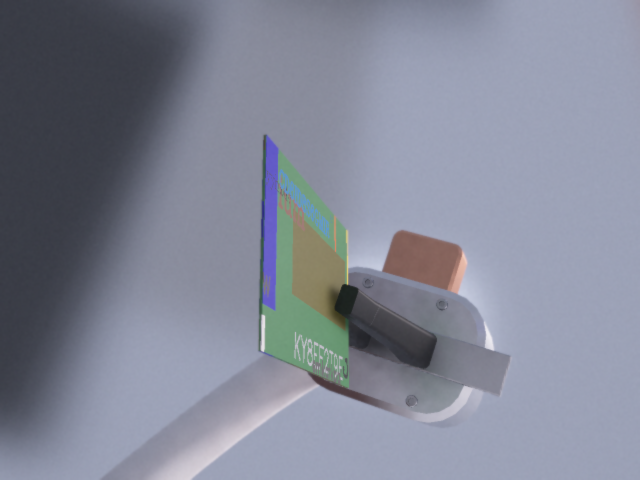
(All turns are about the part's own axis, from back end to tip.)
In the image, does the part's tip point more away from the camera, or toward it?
toward
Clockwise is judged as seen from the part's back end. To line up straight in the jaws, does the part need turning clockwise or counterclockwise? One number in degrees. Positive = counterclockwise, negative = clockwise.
20
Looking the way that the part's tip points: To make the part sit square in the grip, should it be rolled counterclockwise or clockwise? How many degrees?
counterclockwise, 20°
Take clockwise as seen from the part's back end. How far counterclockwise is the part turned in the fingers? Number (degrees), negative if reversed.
-20
